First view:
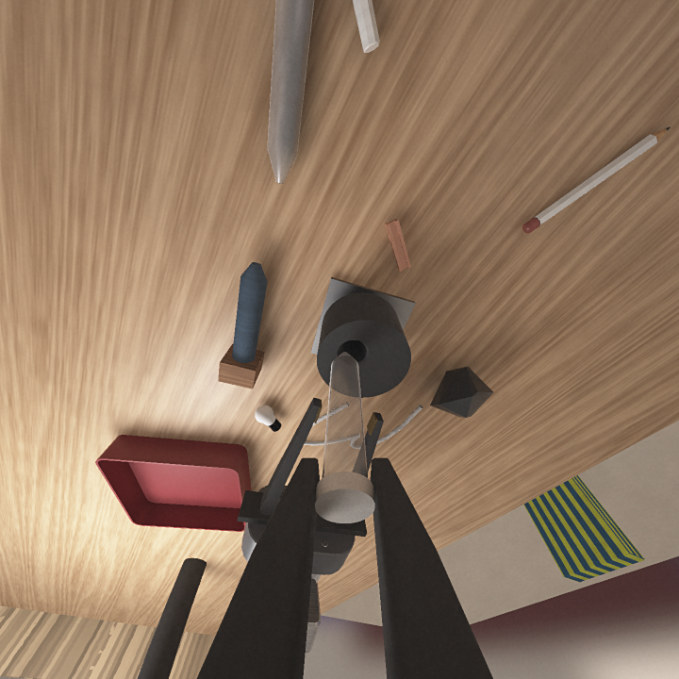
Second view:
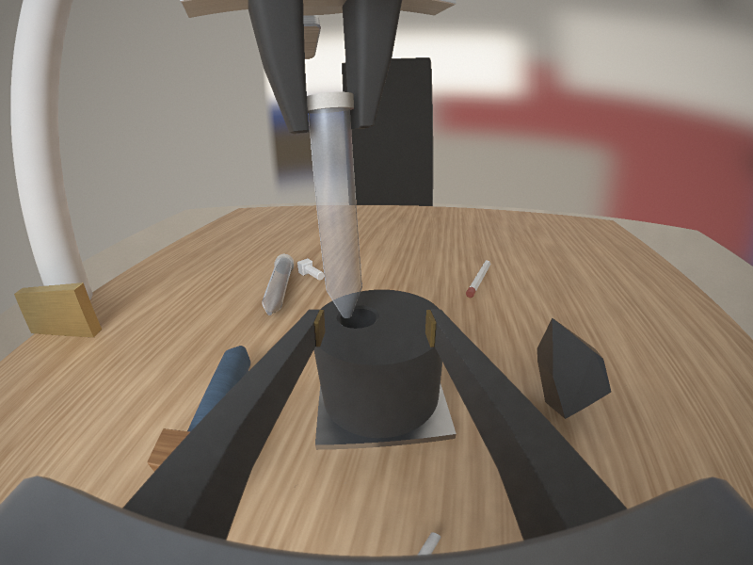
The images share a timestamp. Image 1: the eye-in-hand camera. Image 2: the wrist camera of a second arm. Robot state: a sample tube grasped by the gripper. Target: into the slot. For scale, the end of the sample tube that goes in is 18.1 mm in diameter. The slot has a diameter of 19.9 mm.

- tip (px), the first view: [344, 354]
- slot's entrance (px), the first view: [352, 353]
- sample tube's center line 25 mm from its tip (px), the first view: [344, 374]
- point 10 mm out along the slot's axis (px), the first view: [353, 361]
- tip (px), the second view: [347, 316]
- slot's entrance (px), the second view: [357, 316]
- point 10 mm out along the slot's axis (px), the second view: [356, 299]
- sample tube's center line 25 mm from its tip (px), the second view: [342, 271]
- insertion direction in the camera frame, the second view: [0.04, 0.89, 0.45]
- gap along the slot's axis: 1.7 mm
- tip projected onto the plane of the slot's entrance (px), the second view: [347, 318]
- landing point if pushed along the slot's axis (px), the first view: [344, 353]

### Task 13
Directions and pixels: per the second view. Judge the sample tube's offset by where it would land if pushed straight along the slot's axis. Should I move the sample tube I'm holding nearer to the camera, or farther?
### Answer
I should move it farther.

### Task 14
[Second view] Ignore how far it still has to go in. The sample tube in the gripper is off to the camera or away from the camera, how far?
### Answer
To the camera, 1.6 mm.

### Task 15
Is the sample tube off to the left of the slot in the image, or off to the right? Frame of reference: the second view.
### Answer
It's off to the left.

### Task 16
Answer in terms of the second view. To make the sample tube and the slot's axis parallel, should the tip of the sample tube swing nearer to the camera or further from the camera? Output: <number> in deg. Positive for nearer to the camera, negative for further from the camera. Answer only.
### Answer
-3

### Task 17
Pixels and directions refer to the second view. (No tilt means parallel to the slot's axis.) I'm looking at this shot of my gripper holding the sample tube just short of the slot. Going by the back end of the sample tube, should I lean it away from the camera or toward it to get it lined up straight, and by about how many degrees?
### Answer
Toward the camera, 3°
